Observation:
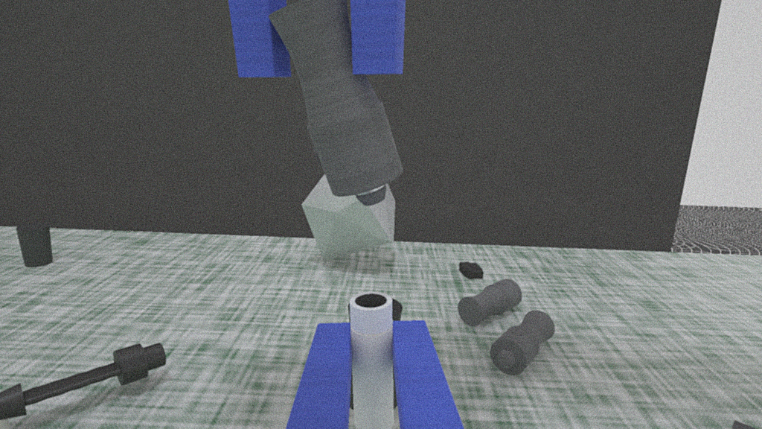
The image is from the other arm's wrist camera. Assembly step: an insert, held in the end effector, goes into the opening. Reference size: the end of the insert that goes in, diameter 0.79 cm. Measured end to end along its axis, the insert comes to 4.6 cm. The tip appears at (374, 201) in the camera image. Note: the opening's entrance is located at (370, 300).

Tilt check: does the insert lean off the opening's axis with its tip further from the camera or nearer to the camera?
further
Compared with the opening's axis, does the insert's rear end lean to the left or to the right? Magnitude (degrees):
17 deg left
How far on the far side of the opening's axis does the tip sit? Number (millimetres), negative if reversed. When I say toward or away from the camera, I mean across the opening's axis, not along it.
4.5
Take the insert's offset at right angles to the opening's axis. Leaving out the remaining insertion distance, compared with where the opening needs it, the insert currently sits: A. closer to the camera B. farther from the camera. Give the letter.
B
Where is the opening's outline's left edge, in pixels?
(354, 300)
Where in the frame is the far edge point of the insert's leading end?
(373, 197)
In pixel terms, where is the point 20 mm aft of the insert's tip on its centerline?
(347, 123)
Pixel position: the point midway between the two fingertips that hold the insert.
(320, 75)
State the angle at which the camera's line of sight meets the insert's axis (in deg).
73
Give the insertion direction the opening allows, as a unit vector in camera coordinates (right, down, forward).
[0.02, 0.96, 0.26]
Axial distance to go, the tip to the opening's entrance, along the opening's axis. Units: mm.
24.5 mm
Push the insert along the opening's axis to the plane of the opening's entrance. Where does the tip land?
(376, 292)
